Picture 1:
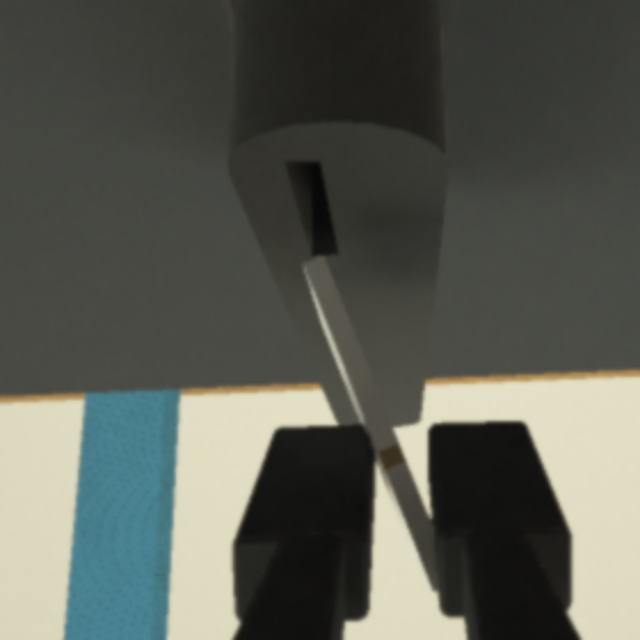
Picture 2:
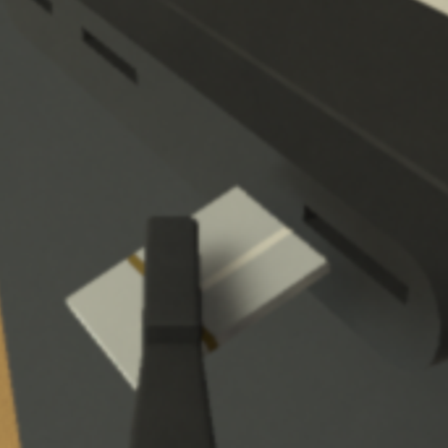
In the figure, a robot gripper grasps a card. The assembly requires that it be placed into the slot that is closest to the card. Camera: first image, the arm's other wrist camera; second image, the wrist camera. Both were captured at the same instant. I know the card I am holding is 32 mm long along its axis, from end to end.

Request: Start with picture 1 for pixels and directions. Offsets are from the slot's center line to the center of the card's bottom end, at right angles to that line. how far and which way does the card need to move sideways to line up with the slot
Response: 0.8 mm left
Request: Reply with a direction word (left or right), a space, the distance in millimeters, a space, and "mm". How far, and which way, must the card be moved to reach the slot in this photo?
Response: left 0.8 mm
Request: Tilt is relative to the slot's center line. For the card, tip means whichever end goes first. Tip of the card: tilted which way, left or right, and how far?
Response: 20.7° to the left
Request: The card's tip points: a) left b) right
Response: a
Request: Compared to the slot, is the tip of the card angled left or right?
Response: Left.
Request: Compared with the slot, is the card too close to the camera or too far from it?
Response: Too far
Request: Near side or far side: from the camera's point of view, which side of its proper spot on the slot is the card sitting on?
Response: Far side
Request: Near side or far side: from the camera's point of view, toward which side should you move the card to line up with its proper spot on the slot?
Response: Near side
